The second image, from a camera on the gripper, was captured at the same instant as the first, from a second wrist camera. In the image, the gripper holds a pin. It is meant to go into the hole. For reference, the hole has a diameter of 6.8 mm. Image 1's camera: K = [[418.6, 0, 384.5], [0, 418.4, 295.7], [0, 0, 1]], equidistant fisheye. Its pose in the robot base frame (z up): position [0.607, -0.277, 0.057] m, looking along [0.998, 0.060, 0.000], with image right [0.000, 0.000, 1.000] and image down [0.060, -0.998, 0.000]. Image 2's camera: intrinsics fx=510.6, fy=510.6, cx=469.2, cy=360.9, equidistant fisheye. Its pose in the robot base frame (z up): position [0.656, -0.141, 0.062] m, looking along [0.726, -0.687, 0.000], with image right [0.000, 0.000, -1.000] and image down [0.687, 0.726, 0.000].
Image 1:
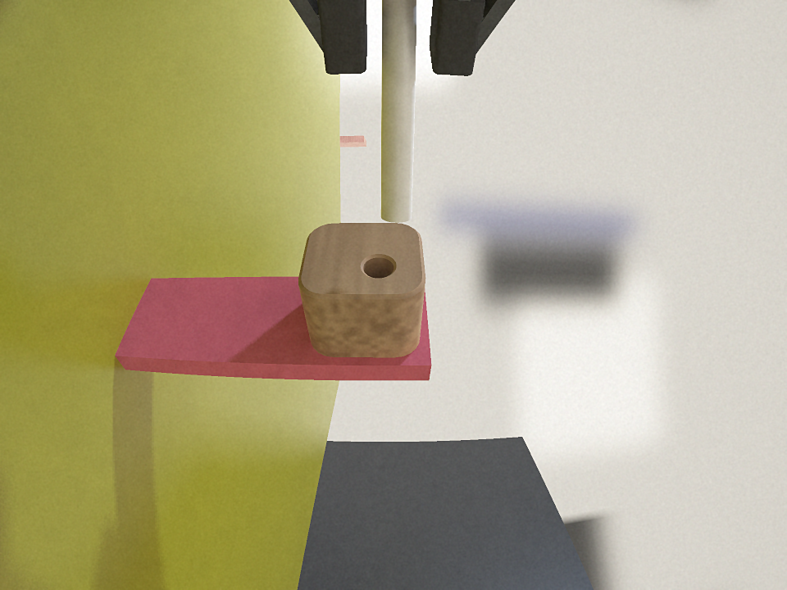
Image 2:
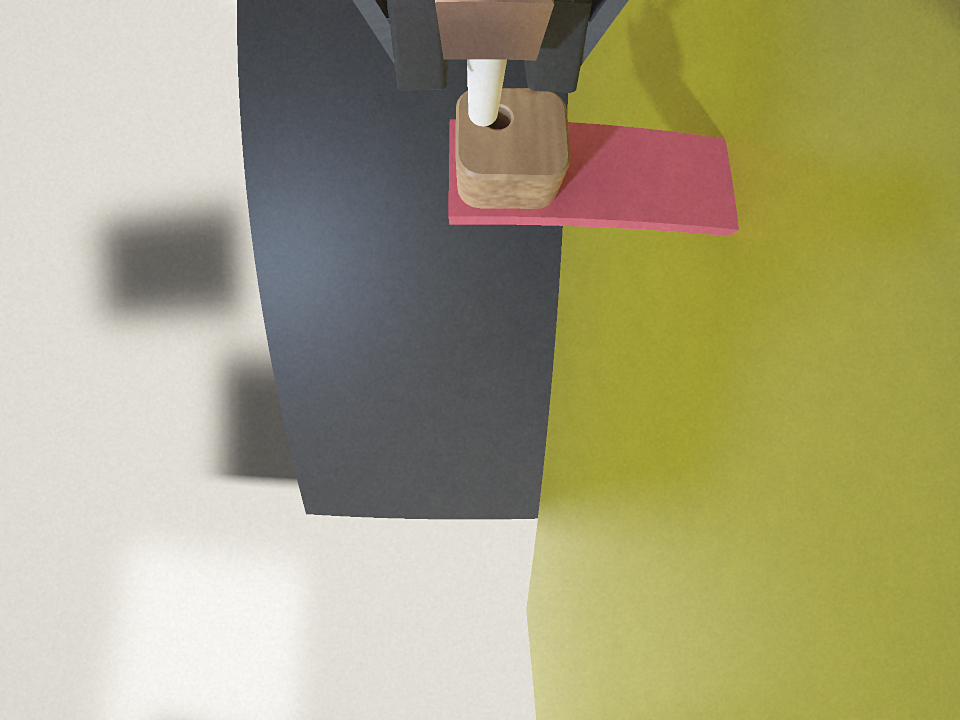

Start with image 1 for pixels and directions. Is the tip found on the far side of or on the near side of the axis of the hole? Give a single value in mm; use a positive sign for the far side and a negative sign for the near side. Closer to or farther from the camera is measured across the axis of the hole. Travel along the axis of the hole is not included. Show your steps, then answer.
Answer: Image 1: tip at (396, 217), hole at (378, 265)
Image 2: tip at (483, 112), hole at (497, 116)
Let g be the gap along the axis, d the offset away from image 1's camera, and s the offset to the right in image 1
s ≈ 3.8 mm
In image 1 it looks 10.4 mm out along the axis: 0.74 g + 0.67 d - 0.02 s = 10.4
In image 2 it looks 0.6 mm out along the axis: 0.51 g - 0.85 d - 0.08 s = 0.6
Solving: g = 9.8 mm, d = 4.8 mm
Answer: +4.8

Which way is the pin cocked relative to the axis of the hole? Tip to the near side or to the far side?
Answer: near side

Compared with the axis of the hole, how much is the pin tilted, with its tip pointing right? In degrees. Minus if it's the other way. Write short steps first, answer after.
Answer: Tip at (396, 217)
30 mm back along its center line: (398, 75)
If it were straight, that would be at (398, 81)
The difference has a component of 0.8 px right
At about 5.44 px/mm, that's 0.8 / 5.44 = 0.1 mm
Its back end leans asin(0.1 / 30) = 0° that way
Answer: 0

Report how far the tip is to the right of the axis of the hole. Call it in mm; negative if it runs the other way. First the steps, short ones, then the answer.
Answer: Tip at (396, 217), hole at (378, 265)
Gap along the axis ≈ 9.8 mm
Pushed straight in, it lands at (395, 251)
Its miss has a component of 17.0 px right
Scale that way ≈ 4.44 px/mm
Offset = 17.0 / 4.44 = 3.8 mm
Answer: +3.8
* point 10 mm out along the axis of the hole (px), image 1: (378, 229)
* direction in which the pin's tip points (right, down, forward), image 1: [-0.01, 0.85, 0.53]
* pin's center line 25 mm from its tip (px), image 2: (485, 74)
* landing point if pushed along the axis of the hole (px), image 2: (482, 133)
